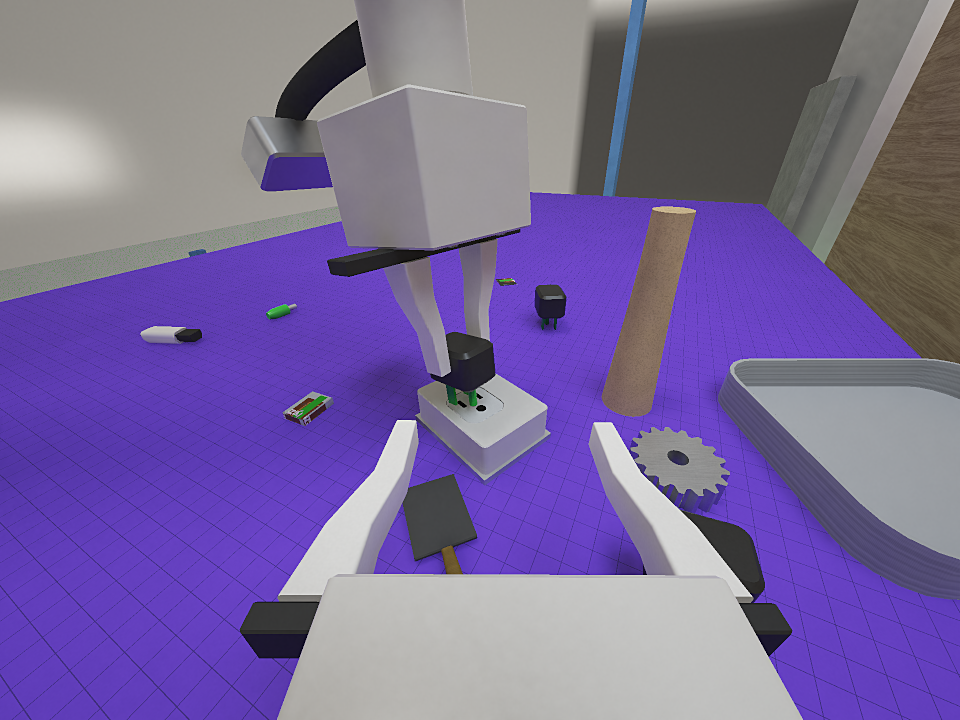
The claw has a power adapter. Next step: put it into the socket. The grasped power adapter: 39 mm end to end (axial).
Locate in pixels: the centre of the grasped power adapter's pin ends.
[466, 401]
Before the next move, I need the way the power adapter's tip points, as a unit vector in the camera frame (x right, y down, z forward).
[0.09, 0.90, 0.43]
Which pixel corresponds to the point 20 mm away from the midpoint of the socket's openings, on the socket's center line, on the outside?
[474, 376]
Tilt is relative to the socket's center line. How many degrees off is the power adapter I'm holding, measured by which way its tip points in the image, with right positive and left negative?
4.4°
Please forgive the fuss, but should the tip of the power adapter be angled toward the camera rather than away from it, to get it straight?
No
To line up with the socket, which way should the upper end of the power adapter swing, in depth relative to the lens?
Toward the lens
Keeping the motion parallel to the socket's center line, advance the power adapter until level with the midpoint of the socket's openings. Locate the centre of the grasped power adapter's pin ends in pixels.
[466, 406]
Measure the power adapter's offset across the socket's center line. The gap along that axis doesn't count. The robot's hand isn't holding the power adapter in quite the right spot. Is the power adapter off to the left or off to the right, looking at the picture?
It's off to the left.
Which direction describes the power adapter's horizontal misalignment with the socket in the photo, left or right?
Left
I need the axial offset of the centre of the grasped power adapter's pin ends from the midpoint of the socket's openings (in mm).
3.3 mm
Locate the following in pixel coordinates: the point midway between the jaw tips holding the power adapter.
[460, 359]
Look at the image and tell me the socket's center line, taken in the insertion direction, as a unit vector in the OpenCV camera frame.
[0.01, 0.85, 0.53]
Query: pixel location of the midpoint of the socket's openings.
[475, 403]
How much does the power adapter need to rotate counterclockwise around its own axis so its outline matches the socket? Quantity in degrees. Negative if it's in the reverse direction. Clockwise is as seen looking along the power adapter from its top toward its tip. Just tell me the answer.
-7.7
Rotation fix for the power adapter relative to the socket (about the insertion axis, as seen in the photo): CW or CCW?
CW
